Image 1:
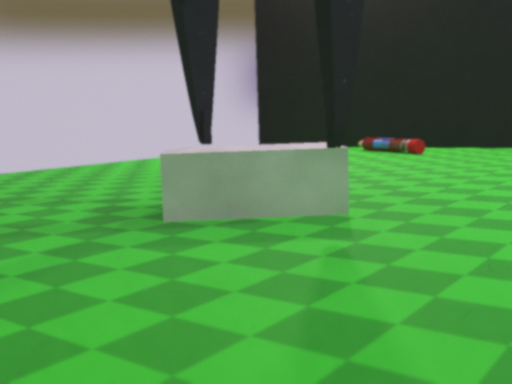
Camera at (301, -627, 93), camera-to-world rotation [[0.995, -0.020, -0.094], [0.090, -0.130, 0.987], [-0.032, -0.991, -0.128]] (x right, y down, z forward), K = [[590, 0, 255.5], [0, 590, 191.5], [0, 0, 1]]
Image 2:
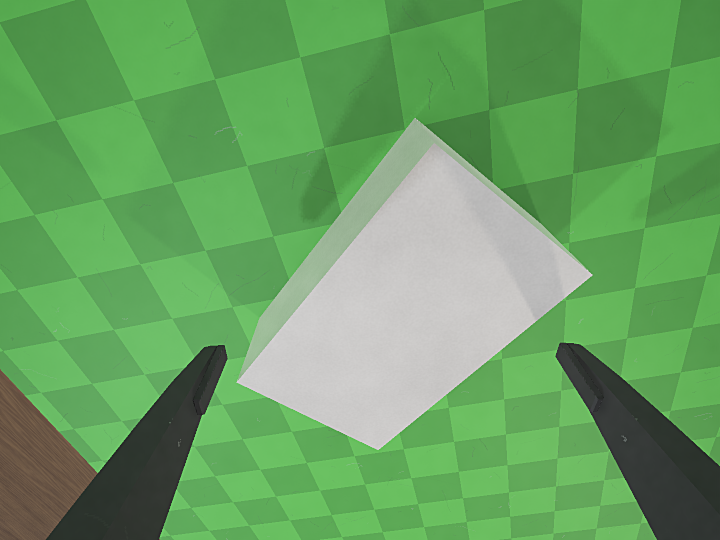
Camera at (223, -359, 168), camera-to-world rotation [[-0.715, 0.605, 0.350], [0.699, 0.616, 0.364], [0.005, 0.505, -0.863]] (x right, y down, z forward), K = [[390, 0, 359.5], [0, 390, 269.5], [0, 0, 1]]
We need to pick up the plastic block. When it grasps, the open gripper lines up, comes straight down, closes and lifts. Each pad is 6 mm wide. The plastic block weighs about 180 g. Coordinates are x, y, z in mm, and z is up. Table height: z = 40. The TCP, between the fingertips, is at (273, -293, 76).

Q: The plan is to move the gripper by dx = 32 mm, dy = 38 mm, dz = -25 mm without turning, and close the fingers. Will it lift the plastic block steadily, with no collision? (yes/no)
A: no

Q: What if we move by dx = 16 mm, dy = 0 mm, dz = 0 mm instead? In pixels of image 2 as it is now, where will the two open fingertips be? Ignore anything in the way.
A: (197, 377) and (512, 375)

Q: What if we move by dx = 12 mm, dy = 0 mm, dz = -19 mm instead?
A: (222, 332) and (504, 330)
